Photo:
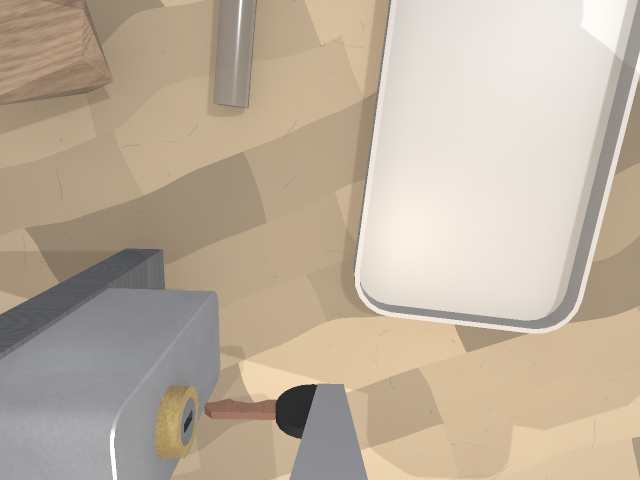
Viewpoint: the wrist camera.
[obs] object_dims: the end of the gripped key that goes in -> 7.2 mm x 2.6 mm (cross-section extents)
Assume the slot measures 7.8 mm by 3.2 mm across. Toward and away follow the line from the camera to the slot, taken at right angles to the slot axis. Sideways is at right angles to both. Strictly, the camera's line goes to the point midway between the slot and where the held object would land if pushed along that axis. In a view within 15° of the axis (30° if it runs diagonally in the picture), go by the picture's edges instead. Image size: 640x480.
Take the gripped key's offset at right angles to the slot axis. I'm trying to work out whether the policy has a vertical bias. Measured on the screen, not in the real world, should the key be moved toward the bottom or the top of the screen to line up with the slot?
Bottom
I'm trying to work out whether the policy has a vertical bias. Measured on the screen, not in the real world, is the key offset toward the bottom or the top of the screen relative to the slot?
Top
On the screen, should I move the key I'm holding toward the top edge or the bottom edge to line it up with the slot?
bottom
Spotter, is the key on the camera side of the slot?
No
